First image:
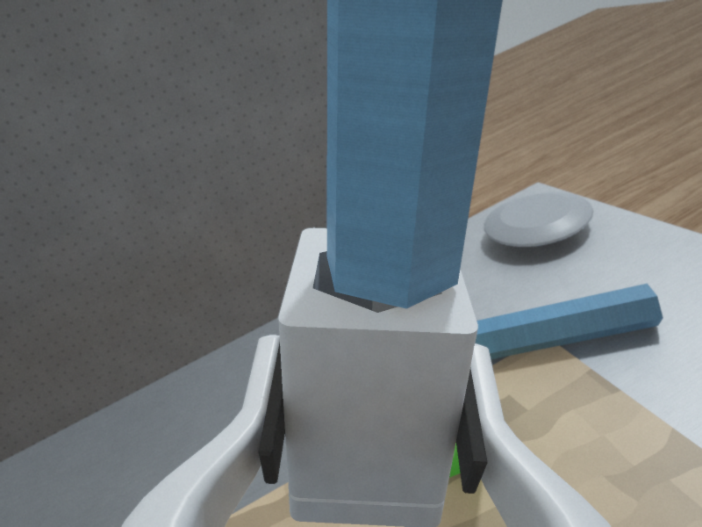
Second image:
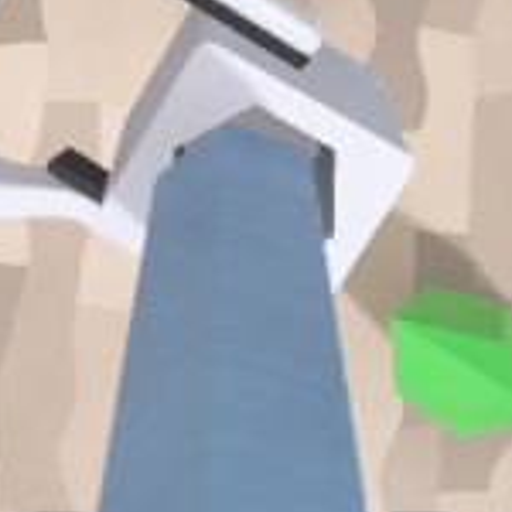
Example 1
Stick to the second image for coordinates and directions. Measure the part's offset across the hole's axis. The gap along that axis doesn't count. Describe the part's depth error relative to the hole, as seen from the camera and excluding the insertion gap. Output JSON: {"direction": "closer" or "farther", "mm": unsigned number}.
{"direction": "farther", "mm": 1.4}

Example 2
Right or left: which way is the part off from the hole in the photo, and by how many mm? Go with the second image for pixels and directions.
Left, 2.1 mm

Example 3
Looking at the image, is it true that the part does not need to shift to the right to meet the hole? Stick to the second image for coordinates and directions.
No

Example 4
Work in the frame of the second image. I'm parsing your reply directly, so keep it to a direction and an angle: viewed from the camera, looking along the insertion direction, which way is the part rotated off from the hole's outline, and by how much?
counterclockwise 11°

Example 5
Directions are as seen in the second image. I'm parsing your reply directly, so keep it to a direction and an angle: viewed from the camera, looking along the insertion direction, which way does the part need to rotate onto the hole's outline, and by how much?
clockwise 11°
